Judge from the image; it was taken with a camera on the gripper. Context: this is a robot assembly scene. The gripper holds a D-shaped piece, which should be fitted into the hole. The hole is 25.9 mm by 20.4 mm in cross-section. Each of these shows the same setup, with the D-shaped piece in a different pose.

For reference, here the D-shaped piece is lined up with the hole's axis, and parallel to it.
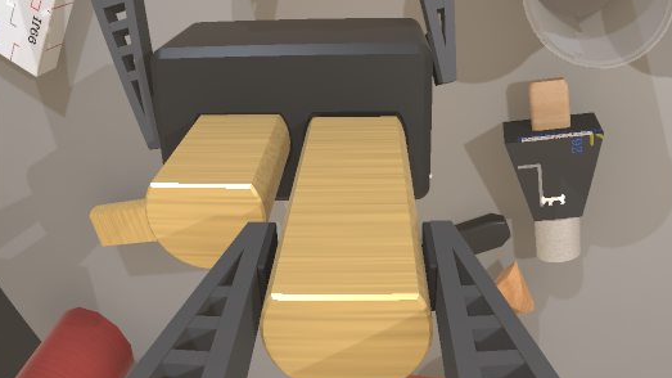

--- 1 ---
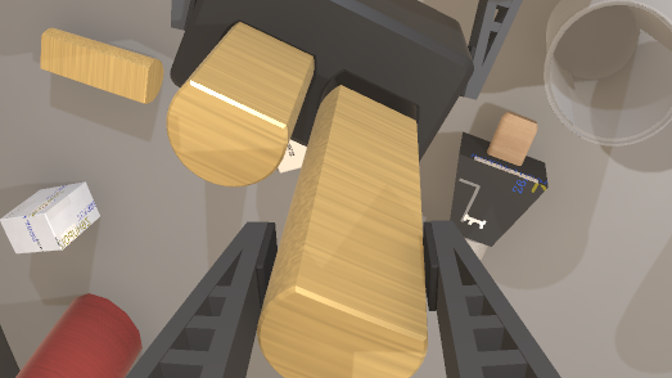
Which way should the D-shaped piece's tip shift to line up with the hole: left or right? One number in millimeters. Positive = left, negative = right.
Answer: -0.1
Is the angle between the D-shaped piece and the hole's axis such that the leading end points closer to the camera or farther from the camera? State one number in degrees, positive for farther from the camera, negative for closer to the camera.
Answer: 0
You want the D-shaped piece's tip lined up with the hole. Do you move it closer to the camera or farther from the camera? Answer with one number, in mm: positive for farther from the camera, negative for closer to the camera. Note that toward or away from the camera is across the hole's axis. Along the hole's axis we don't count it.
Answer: -0.1
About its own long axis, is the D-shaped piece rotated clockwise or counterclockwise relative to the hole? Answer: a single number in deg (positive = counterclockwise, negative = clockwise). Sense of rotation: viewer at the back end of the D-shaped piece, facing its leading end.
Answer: 0
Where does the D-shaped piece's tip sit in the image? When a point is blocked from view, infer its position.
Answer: (366, 125)
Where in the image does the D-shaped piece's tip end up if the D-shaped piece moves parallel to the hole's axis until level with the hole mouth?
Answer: (367, 113)
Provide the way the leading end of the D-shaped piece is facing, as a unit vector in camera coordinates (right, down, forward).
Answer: [0.04, -0.42, 0.91]

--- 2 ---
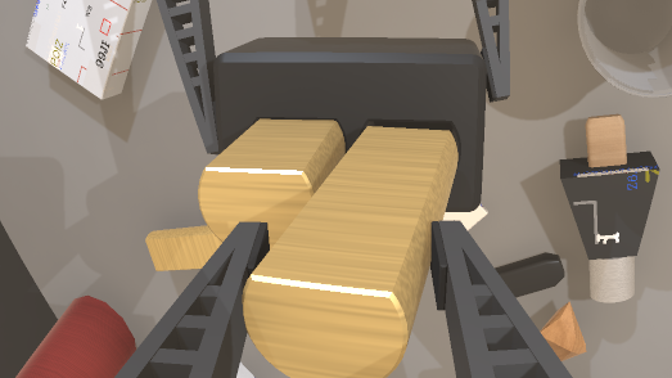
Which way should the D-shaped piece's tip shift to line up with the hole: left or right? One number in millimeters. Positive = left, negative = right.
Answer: 0.0
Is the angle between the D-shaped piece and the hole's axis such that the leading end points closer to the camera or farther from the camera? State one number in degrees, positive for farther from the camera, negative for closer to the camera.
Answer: -3
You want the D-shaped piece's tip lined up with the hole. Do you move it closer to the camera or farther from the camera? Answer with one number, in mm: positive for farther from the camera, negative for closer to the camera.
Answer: 0.0
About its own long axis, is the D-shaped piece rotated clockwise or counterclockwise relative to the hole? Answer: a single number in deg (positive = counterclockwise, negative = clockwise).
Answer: 0
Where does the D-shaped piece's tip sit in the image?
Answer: (408, 154)
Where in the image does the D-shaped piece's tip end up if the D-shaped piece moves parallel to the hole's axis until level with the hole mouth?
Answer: (409, 150)
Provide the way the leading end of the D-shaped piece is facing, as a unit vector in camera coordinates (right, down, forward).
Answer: [0.22, -0.28, 0.94]

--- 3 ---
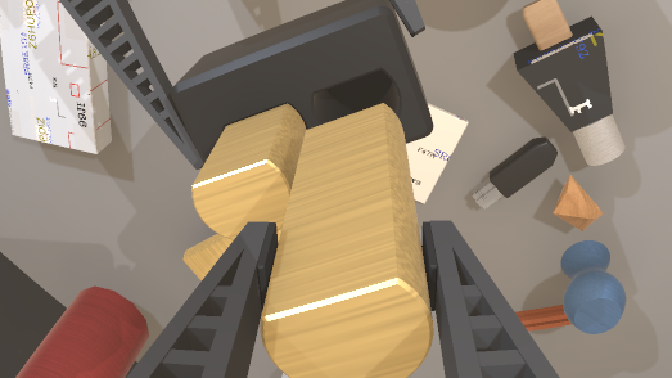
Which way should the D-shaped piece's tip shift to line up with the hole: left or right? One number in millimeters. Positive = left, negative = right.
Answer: 0.0
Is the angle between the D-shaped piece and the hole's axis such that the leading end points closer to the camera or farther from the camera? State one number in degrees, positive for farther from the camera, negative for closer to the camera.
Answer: 0
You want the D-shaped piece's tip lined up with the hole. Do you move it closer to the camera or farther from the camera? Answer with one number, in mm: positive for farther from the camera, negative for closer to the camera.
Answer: 0.0
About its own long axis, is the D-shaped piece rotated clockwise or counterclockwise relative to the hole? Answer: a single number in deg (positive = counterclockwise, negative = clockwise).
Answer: 0
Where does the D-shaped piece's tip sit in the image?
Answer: (354, 141)
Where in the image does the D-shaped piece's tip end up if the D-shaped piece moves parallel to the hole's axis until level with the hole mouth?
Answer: (356, 104)
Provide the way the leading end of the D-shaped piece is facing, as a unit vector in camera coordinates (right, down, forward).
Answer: [-0.01, -0.35, 0.94]

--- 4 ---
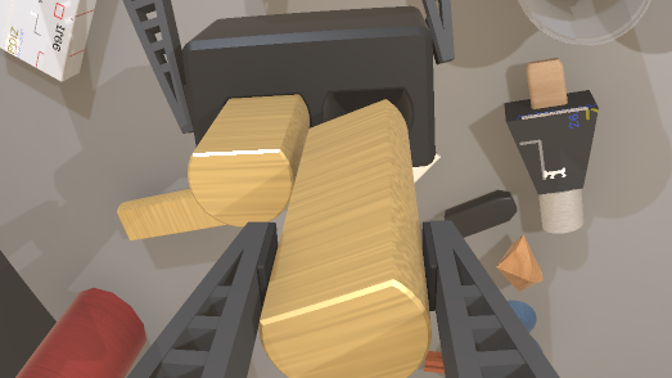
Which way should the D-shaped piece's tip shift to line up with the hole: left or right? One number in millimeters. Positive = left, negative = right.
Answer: -2.4
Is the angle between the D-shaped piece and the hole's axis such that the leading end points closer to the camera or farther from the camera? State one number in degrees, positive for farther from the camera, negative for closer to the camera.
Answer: -2
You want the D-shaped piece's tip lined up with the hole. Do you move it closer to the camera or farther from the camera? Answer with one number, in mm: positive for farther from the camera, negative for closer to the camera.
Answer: 1.9
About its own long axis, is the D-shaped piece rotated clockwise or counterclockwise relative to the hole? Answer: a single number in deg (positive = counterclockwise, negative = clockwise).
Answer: 19
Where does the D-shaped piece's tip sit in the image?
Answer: (358, 138)
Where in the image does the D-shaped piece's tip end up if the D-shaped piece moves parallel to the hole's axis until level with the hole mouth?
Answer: (359, 109)
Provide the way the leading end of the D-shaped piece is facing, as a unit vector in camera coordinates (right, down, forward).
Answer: [0.00, -0.36, 0.93]

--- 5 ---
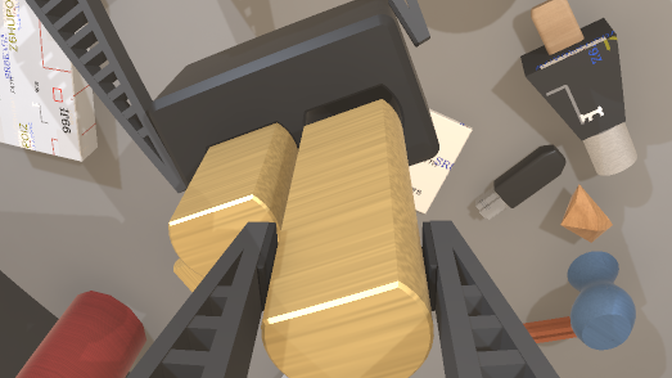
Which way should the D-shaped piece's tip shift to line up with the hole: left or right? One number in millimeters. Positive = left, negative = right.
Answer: -0.1
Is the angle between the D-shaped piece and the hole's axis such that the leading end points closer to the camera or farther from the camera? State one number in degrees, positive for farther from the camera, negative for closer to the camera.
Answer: 0
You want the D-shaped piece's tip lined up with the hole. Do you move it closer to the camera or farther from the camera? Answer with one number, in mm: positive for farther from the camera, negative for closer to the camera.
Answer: -0.1
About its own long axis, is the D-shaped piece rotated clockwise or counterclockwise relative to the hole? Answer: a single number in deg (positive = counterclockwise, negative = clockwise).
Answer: 0
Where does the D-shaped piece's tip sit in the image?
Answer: (353, 136)
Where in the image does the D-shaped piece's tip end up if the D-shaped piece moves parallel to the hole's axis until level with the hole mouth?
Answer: (353, 124)
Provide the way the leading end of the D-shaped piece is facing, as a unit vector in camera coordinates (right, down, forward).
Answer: [-0.02, -0.37, 0.93]
